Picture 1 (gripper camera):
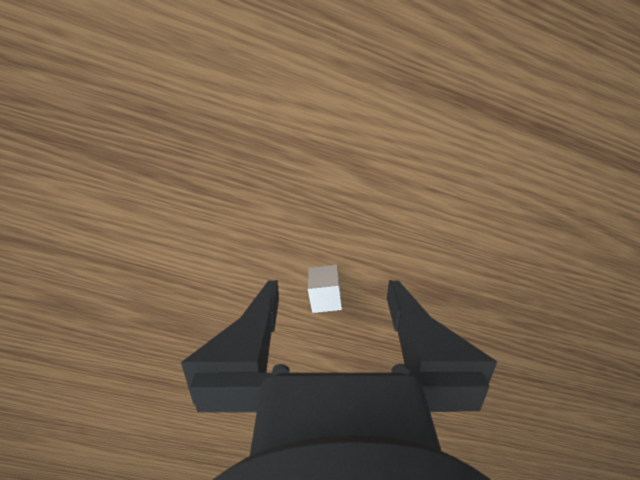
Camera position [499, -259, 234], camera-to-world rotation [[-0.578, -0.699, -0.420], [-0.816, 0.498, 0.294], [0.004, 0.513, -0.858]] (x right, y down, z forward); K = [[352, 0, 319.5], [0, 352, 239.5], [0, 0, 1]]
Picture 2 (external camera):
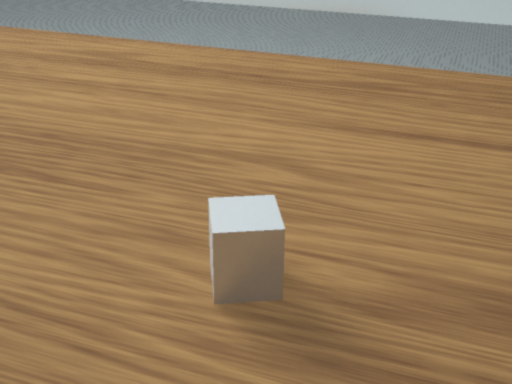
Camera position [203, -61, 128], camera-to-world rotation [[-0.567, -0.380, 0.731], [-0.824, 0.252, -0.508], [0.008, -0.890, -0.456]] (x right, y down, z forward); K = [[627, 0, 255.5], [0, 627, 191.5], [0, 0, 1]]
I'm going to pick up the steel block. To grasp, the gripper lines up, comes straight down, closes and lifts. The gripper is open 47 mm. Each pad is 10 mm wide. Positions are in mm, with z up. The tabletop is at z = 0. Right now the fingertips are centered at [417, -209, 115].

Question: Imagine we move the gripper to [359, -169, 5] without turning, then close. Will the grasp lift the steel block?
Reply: Yes.

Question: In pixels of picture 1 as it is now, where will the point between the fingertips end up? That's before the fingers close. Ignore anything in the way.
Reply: [328, 272]

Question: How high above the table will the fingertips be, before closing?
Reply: 5 mm

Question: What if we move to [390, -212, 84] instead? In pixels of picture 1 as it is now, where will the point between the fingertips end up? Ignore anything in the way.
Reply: [364, 283]

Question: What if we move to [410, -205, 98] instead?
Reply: [333, 279]

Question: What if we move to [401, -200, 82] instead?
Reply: [335, 277]

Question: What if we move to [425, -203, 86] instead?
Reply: [312, 248]
